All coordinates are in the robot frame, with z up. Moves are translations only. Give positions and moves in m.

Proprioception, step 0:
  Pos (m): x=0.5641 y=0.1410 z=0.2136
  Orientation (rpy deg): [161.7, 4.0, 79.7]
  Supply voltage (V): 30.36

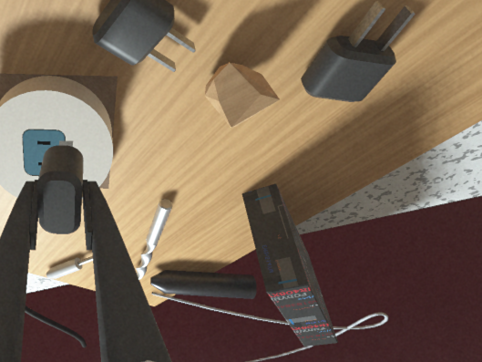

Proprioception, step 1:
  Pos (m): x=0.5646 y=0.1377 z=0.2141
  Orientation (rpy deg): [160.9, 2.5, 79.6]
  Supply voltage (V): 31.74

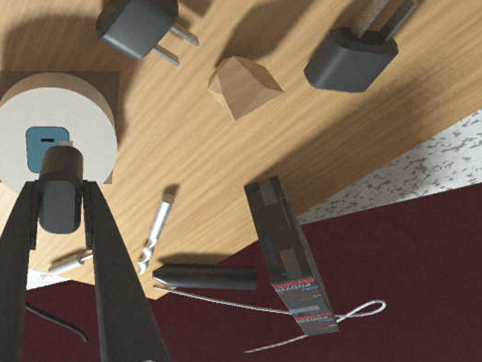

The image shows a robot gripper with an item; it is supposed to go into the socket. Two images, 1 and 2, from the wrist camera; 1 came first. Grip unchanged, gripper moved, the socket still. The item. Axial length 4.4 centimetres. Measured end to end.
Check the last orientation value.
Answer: [160.9, 2.5, 79.6]
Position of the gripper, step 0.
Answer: x=0.5641 y=0.1410 z=0.2136
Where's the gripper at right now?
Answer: x=0.5646 y=0.1377 z=0.2141
